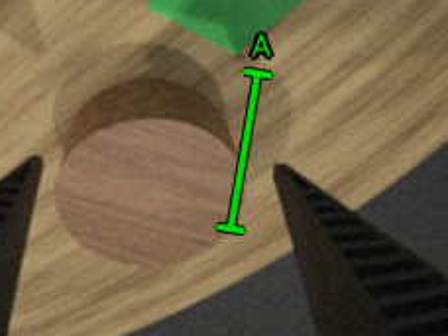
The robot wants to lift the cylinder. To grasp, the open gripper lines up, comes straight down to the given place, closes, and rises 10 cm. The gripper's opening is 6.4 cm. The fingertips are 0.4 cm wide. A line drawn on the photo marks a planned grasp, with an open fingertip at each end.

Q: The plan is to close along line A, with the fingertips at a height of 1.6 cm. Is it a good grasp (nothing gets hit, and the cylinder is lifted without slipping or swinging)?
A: No
